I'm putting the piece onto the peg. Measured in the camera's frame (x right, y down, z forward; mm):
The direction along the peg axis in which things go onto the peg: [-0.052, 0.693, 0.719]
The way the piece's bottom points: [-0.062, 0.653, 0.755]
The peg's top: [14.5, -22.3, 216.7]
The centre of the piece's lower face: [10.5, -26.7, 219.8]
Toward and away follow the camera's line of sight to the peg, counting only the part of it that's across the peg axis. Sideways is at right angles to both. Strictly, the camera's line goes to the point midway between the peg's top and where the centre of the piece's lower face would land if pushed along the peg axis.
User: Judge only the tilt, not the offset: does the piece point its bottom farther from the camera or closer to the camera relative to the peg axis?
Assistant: Farther

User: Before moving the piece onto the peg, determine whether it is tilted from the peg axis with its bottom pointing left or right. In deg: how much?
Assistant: 1° left

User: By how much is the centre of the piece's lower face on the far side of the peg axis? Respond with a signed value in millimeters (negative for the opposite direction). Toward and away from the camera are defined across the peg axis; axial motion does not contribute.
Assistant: 4.8

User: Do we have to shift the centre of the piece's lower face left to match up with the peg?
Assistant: No
